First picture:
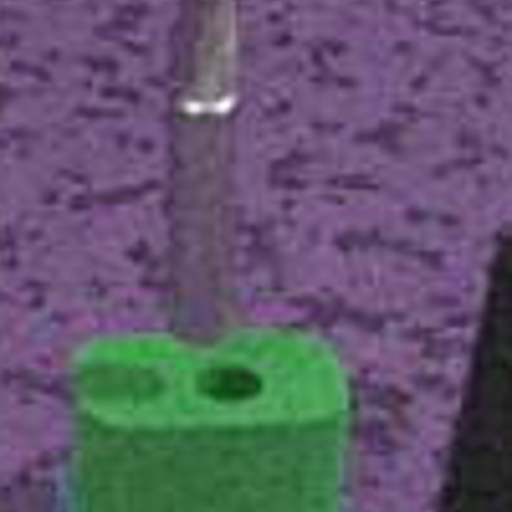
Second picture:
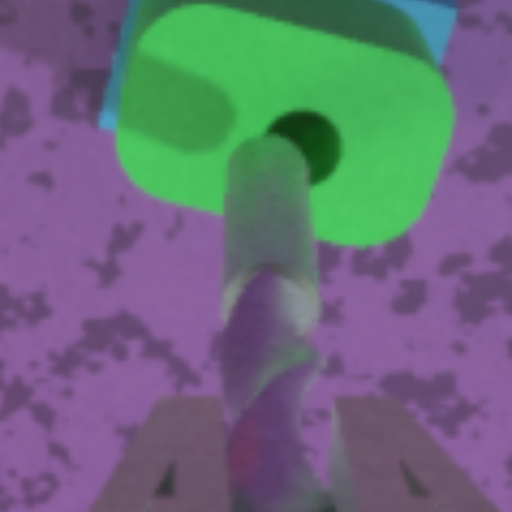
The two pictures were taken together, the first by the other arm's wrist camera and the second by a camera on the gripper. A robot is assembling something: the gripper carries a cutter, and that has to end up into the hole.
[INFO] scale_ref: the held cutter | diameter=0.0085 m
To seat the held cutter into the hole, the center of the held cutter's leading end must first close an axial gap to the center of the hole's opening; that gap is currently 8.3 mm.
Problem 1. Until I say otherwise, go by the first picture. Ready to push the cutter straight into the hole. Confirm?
Not yet. Shift the cutter 4.0 mm to the right and 1.2 mm away from the viewer. Then guide it straight in.
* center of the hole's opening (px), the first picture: [228, 383]
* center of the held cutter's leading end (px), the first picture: [200, 332]
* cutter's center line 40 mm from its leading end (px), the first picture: [203, 50]
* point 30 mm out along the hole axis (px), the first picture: [239, 181]
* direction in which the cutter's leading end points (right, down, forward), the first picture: [0.07, 0.88, 0.47]
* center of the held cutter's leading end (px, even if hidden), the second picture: [266, 170]
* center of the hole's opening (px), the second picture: [301, 149]
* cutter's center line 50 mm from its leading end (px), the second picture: [273, 398]
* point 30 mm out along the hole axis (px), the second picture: [320, 259]
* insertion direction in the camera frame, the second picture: [0.01, -0.46, 0.89]
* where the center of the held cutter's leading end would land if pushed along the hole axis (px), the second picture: [263, 144]
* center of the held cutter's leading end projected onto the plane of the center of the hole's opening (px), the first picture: [197, 386]
